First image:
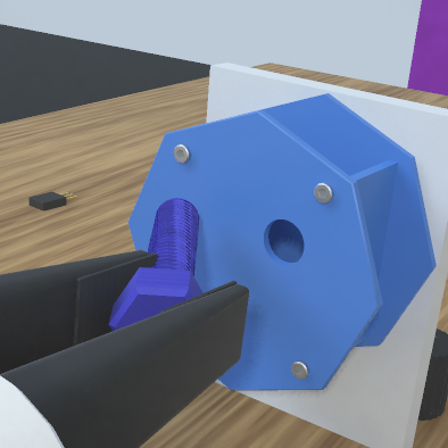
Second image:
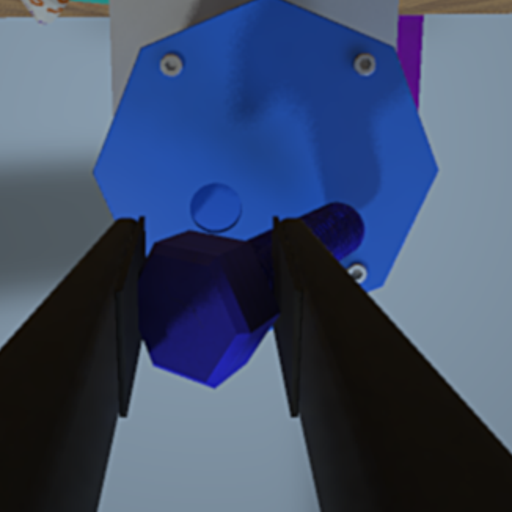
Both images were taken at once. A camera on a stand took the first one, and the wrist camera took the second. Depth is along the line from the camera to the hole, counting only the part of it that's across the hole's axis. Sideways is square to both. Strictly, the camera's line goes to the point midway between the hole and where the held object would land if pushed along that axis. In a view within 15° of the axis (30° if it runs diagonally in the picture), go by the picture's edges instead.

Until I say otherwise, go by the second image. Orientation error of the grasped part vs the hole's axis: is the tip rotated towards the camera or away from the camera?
Away

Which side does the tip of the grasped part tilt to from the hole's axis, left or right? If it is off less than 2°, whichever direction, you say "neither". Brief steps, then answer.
Tip at x=340, y=227
50 mm back along its center line: x=219, y=294
If it were straight, that would be at x=423, y=339
The difference has a component of 170.9 px left
At about 6.85 px/mm, that's 170.9 / 6.85 = 24.9 mm
Its rear end leans asin(24.9 / 50) = 30° that way, so its tip points right
Answer: Right

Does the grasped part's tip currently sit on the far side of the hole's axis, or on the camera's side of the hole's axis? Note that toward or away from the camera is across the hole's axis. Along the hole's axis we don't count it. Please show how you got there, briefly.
The second image: tip at x=340, y=227, hole at x=215, y=208
The first image: tip at x=177, y=217, hole at x=283, y=242
Let g be the gap along the axis, d the offset away from the second image's camera, and s the offset to the right in the second image
s ≈ 24.9 mm
In the second image it looks 6.3 mm out along the axis: 0.28 g + 0.91 d - 0.31 s = 6.3
In the first image it looks 22.7 mm out along the axis: 0.57 g - 0.21 d + 0.79 s = 22.7
Solving: g = 9.9 mm, d = 12.4 mm
Answer: Far side
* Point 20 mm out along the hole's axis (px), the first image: x=241, y=262
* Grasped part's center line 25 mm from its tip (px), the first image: x=171, y=257
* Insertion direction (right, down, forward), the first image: [0.55, -0.30, 0.78]
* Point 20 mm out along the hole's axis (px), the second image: x=217, y=235
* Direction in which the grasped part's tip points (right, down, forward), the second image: [0.56, -0.08, 0.83]
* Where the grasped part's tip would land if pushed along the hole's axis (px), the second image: x=330, y=214
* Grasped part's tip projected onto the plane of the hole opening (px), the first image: x=199, y=209

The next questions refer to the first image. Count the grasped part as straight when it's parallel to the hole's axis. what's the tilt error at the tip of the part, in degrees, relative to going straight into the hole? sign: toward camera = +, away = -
-28°

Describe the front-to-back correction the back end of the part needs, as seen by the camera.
Leaning away from the camera
